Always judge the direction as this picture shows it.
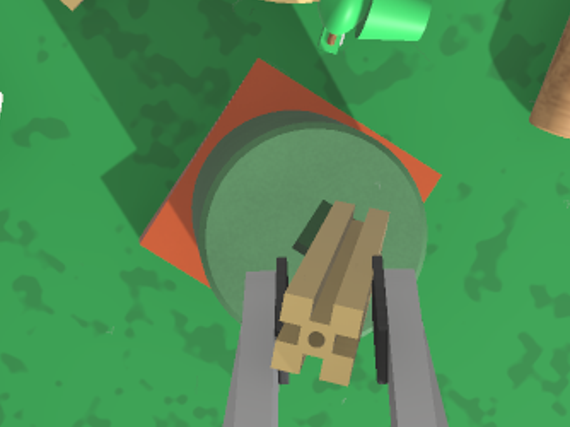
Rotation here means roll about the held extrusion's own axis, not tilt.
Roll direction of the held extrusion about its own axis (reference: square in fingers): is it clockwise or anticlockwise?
clockwise
